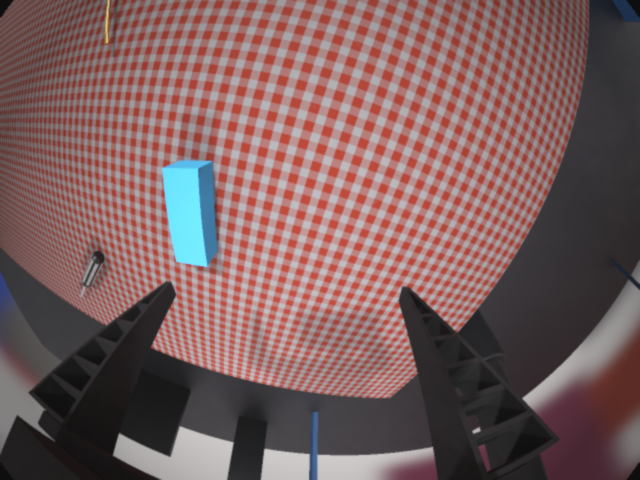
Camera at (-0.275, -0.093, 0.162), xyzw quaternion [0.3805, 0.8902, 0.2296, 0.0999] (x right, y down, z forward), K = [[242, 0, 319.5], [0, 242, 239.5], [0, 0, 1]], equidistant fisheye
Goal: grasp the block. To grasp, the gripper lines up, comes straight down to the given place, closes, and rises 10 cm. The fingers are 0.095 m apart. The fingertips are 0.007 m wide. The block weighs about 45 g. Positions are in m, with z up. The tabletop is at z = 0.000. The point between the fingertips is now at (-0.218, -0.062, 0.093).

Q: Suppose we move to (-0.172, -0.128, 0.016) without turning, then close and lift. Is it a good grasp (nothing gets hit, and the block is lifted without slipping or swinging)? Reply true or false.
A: true
